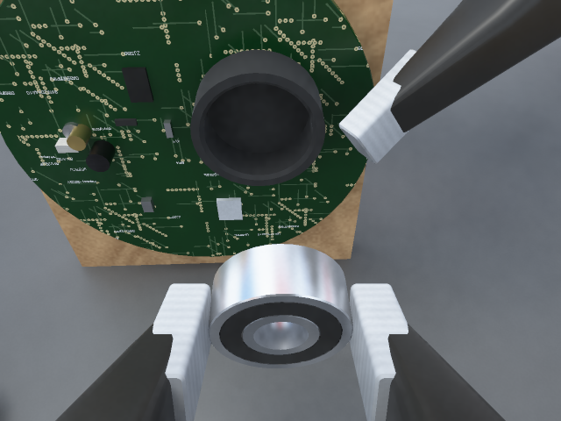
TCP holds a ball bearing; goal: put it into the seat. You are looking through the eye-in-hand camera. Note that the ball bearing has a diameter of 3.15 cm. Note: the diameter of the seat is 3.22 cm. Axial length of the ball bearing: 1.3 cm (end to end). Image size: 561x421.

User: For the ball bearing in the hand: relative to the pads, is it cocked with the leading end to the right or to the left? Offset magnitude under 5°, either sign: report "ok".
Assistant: ok
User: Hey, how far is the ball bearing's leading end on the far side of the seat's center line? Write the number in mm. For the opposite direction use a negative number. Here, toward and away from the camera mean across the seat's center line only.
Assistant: 12.1
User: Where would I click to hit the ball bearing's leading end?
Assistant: (279, 287)
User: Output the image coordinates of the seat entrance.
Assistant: (258, 135)
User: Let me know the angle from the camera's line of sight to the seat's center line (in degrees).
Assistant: 35°
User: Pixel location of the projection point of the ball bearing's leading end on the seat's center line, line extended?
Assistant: (256, 255)
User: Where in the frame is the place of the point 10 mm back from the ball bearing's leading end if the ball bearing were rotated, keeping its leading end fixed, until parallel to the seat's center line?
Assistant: (280, 324)
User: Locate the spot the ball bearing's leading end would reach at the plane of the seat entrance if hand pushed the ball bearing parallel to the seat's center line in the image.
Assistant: (275, 167)
